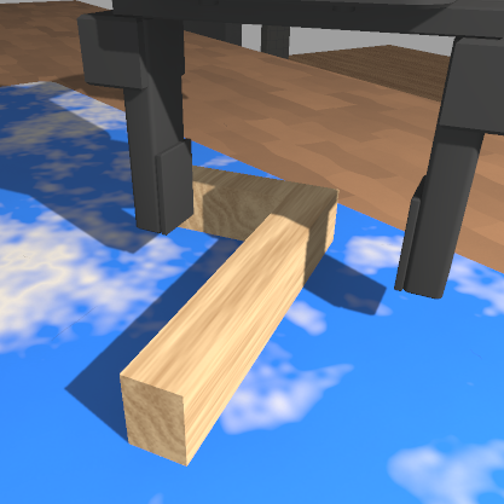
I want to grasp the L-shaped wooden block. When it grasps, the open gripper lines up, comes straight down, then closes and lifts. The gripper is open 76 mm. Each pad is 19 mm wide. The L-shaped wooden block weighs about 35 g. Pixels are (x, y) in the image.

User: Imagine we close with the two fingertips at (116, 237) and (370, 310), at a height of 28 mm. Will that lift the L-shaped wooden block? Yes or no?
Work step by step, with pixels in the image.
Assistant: Way in: clear.
Between the pads: nothing. They close 6 mm short of it.
Answer: No
